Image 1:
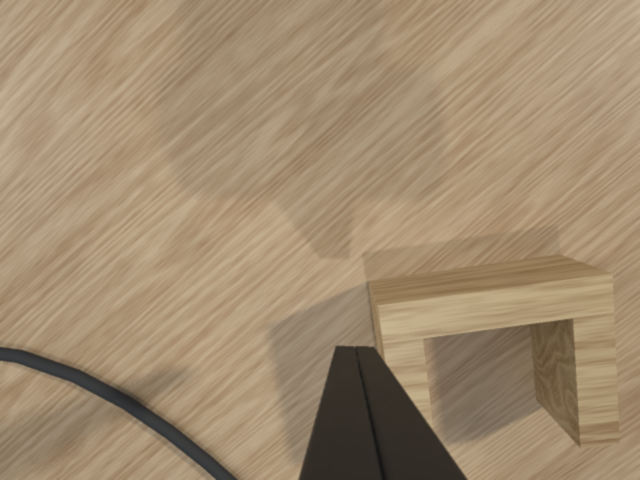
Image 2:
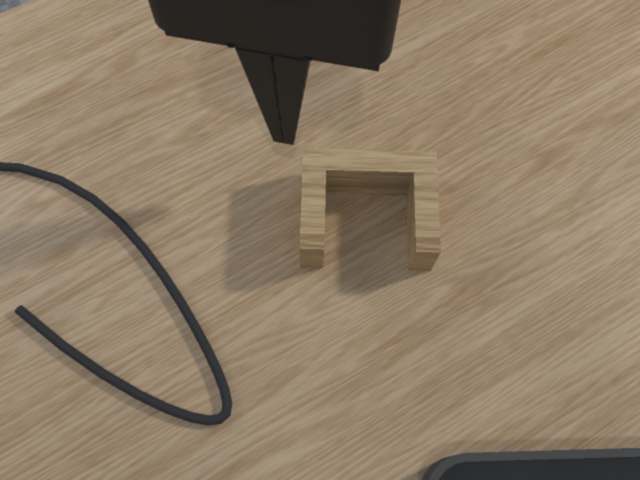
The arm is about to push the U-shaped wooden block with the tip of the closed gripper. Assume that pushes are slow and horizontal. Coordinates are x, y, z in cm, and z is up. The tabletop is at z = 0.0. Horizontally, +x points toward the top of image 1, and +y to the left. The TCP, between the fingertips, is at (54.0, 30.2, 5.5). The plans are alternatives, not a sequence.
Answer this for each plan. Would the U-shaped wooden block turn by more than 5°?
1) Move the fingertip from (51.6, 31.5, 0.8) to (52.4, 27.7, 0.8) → No.
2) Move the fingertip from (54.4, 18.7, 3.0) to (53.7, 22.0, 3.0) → No.
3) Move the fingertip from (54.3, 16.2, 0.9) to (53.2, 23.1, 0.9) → No.
